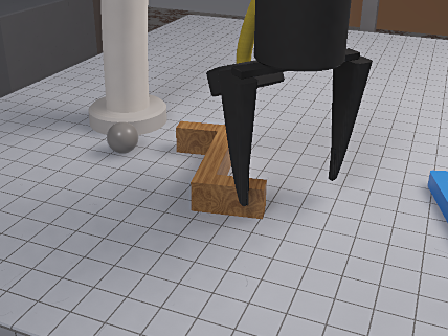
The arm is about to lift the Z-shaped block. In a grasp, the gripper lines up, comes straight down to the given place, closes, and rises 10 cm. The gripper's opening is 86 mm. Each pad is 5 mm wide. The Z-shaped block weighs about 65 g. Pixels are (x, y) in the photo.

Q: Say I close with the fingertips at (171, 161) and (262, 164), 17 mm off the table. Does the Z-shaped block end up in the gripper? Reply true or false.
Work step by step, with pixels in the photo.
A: Way in: clear.
The fingers overlap it by 12 mm from their tips.
Width at the pads: 18 mm
Once gripped, the pads press on it about 5° from head-on.
Weight: about 65 g
Center of mass: (216, 164), 1 mm horizontally from the middle of where it's gripped
The pads can hold that.
Answer: true
